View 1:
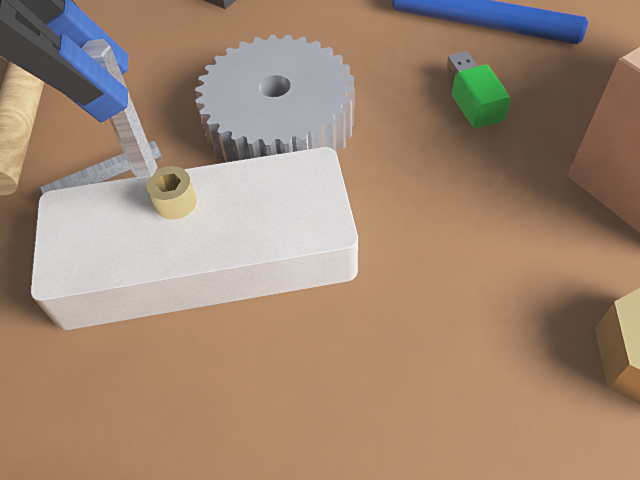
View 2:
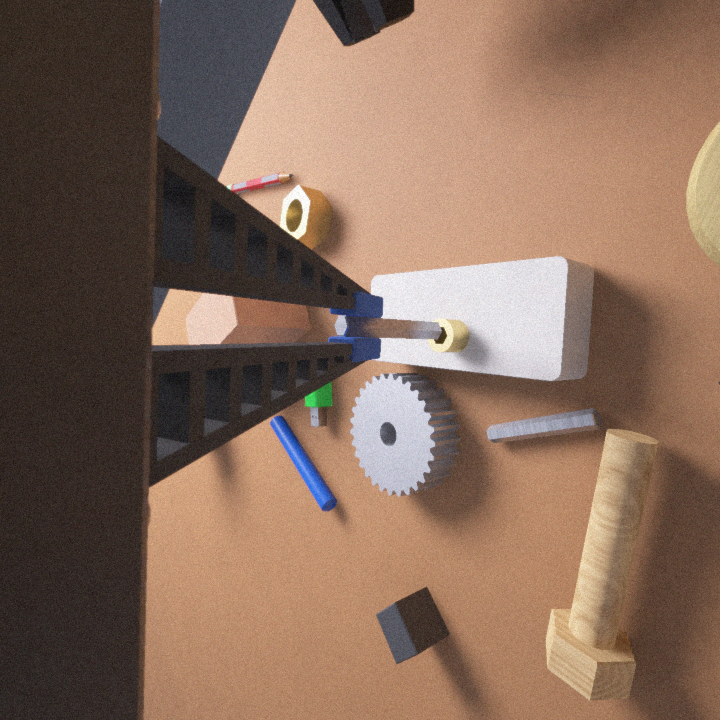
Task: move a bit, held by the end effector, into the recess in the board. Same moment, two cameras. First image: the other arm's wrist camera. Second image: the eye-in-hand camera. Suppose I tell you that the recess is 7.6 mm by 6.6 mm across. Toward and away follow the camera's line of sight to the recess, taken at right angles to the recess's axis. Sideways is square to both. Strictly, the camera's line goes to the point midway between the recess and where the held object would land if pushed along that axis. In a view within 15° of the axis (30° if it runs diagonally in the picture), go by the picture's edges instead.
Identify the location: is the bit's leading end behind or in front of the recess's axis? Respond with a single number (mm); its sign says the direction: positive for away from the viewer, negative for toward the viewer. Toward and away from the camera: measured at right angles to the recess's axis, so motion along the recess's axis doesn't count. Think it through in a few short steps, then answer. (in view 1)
View 1: tip at x=145, y=170, recess at x=168, y=182
View 2: tip at x=434, y=330, recess at x=439, y=335
Let g be the gap along the axis, d the offset away from view 1's camera, and s the offset to the right in view 1
s ≈ -4.9 mm
In view 1 it looks 5.2 mm out along the axis: 0.67 g + 0.74 d + 0.01 s = 5.2
In view 2 it looks -1.6 mm across the axis (down is positive): 0.97 d + 0.24 s = -1.6
Solving: g = 8.3 mm, d = -0.4 mm
Final answer: -0.4
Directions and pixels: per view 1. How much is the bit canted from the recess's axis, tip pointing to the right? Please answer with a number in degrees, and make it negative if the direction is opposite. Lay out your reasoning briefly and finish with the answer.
Tip at x=145, y=170
30 mm back along its center line: x=112, y=90
If it were straight, that would be at x=112, y=90
The difference has a component of 0.0 px to the left
At about 4.18 px/mm, that's 0.0 / 4.18 = 0.0 mm
Its tail end leans asin(0.0 / 30) = 0° that way
Final answer: 0
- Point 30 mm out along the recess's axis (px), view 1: x=140, y=108
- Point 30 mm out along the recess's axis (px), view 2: x=381, y=333
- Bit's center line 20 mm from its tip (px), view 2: x=395, y=328
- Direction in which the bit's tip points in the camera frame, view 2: [0.77, 0.00, 0.63]
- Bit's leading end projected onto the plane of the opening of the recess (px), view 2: x=449, y=331
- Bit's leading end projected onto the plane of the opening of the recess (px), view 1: x=152, y=189
